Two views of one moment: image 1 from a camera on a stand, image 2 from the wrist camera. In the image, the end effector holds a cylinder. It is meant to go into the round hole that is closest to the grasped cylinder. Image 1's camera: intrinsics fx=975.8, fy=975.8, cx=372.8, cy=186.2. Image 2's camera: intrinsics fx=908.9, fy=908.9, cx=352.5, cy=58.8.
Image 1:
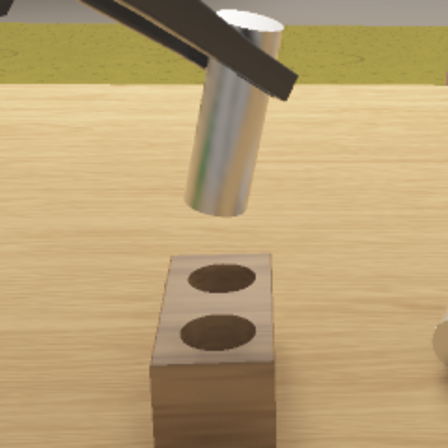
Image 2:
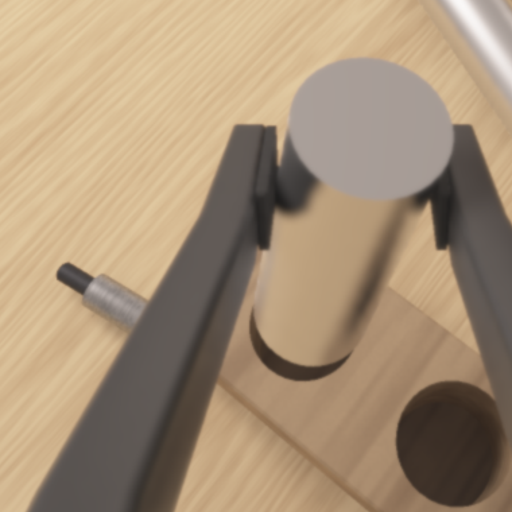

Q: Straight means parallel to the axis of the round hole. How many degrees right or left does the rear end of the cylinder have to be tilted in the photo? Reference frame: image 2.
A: 9° left.
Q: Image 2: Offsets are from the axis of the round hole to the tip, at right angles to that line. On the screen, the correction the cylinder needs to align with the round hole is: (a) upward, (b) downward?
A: (a) upward
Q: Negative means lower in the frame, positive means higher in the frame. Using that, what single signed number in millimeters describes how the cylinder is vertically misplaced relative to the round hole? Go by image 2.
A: -3.9 mm
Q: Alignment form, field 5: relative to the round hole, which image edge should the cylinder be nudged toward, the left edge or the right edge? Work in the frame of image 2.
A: Left edge
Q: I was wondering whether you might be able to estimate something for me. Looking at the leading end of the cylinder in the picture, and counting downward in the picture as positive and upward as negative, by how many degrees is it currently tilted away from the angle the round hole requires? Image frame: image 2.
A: +8°
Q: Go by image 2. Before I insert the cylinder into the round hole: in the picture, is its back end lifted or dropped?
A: Lifted
